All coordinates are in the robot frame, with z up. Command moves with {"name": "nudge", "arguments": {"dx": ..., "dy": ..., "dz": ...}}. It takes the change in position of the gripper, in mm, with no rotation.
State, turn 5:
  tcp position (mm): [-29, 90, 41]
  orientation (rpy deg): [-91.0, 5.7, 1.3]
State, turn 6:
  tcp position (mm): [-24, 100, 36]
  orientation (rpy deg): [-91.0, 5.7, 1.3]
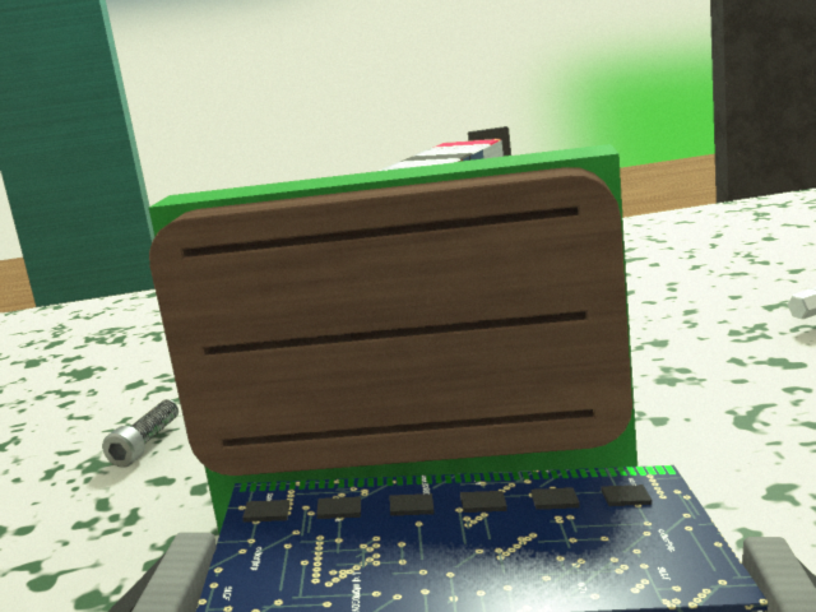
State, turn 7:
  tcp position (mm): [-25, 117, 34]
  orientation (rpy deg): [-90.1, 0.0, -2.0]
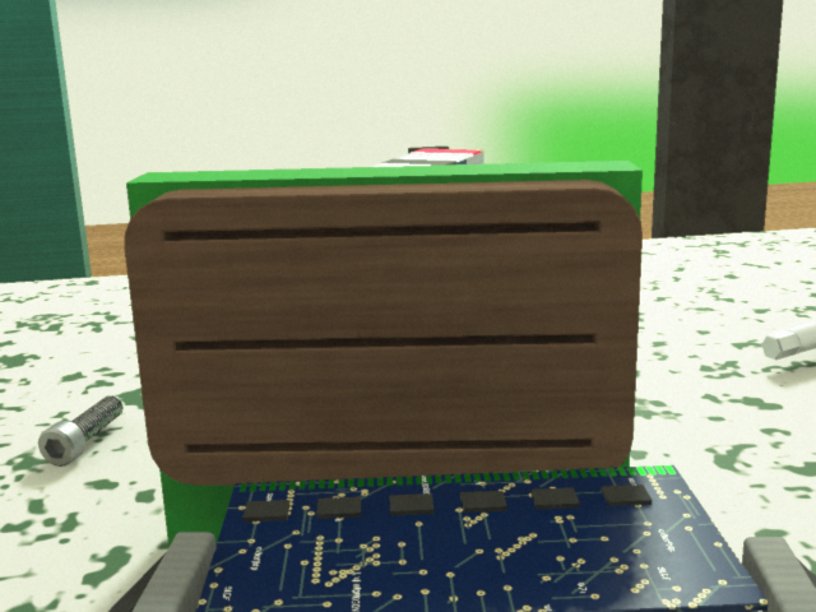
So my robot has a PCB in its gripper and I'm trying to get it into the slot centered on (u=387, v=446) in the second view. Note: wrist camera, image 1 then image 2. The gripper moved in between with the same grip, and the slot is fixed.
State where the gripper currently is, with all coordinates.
[-25, 117, 34]
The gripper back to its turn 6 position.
{"name": "nudge", "arguments": {"dx": 1, "dy": -17, "dz": 2}}
